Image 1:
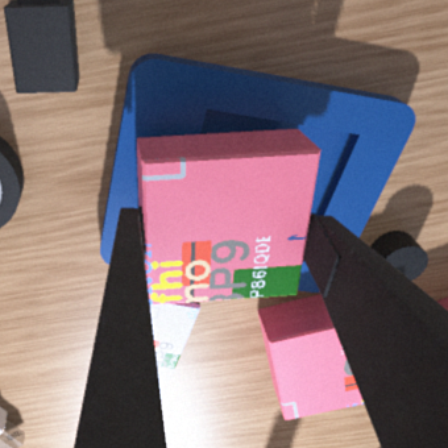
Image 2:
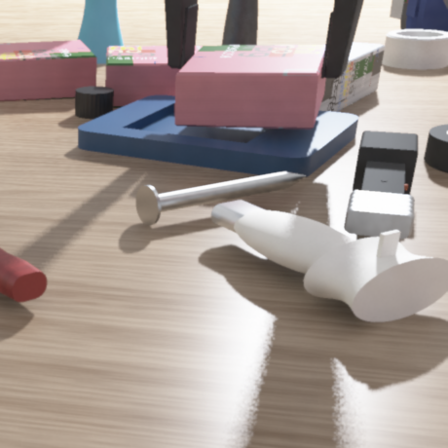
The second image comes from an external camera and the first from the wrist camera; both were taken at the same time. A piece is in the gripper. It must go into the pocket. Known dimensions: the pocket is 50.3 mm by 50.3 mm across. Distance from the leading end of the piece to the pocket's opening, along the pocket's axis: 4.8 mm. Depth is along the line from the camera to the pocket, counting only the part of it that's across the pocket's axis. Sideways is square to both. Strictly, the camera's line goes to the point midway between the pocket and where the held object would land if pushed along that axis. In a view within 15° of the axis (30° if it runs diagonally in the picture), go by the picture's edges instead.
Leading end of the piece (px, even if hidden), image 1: (213, 205)
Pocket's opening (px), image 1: (259, 193)
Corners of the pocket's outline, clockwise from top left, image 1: (206, 108), (359, 134), (303, 262), (171, 244)
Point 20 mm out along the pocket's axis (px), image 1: (275, 223)
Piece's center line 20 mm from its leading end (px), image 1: (227, 234)
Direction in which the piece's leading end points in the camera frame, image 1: [-0.07, -0.52, 0.85]
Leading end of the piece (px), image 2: (251, 110)
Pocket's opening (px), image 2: (207, 121)
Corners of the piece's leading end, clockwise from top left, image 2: (201, 94), (321, 96), (310, 129), (177, 126)
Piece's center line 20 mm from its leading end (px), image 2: (254, 58)
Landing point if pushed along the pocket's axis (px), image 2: (250, 123)
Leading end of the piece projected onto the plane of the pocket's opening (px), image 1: (211, 198)
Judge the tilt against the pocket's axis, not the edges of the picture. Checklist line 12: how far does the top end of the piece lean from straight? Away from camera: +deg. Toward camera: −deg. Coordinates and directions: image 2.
-2°
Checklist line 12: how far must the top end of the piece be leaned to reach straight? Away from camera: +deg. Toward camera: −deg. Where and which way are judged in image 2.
2°
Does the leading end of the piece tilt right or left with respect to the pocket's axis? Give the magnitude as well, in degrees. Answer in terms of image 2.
Right, 3 deg
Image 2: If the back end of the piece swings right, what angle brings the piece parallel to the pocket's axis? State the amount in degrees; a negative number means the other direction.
+3
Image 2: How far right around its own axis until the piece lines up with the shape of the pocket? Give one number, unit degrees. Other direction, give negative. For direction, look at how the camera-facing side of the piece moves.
-12
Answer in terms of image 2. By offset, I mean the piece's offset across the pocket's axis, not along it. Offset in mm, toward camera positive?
1.0 mm
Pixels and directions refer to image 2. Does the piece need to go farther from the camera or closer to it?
Farther from the camera, by 1.0 mm.
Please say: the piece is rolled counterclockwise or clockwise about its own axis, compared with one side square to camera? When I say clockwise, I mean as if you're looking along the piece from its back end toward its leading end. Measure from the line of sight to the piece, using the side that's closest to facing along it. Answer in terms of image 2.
Clockwise
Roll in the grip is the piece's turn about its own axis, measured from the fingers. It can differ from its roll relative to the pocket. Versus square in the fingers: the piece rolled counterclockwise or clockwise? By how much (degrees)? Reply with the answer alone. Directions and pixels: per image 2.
Counterclockwise, 5 deg
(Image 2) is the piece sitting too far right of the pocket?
yes
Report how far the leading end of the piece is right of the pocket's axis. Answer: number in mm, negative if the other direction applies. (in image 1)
-15.4
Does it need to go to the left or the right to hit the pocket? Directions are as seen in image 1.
right
